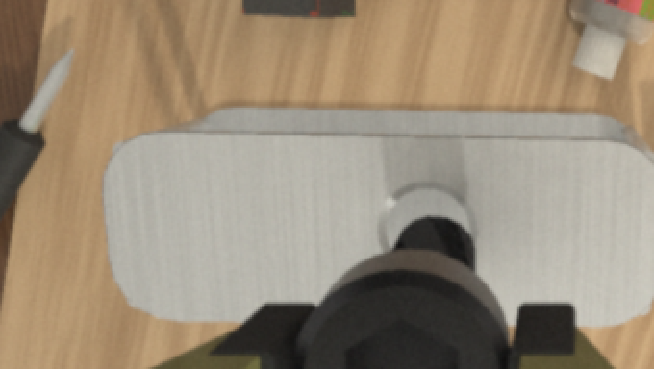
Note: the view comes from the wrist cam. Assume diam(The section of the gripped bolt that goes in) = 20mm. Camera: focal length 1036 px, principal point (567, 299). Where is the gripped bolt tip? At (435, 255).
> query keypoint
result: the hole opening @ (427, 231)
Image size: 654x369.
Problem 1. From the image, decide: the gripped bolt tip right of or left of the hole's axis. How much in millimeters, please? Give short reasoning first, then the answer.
Tip at (435, 255), hole at (427, 231)
Gap along the axis ≈ 9.7 mm
Pushed straight in, it lands at (438, 246)
Its miss has a component of 10.8 px right
Scale that way ≈ 4.03 px/mm
Offset = 10.8 / 4.03 = 2.7 mm
Answer: right, 2.7 mm
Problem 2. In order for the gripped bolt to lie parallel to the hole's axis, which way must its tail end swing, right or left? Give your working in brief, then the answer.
Tip at (435, 255)
50 mm back along its center line: (424, 297)
If it were straight, that would be at (408, 313)
The difference has a component of 15.8 px right
At about 5.19 px/mm, that's 15.8 / 5.19 = 3.0 mm
Its tail end leans asin(3.0 / 50) = 3° that way, so its tip points left
Answer: left
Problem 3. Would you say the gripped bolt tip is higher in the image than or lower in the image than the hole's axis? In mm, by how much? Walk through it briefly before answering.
Tip at (435, 255), hole at (427, 231)
Gap along the axis ≈ 9.7 mm
Pushed straight in, it lands at (438, 246)
Its miss has a component of 15.5 px down in the image
Scale that way ≈ 3.94 px/mm
Offset = 15.5 / 3.94 = 3.9 mm
Answer: lower, 3.9 mm
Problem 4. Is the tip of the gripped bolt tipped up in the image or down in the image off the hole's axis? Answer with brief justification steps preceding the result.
Tip at (435, 255)
50 mm back along its center line: (424, 297)
If it were straight, that would be at (408, 313)
The difference has a component of 16.0 px up in the image
At about 4.97 px/mm, that's 16.0 / 4.97 = 3.2 mm
Its tail end leans asin(3.2 / 50) = 4° that way, so its tip points down in the image
Answer: down
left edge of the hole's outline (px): (385, 231)
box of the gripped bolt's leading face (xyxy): [397, 218, 472, 291]
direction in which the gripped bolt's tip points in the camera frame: [-0.08, -0.20, 0.98]
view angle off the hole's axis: 13°
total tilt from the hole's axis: 5°
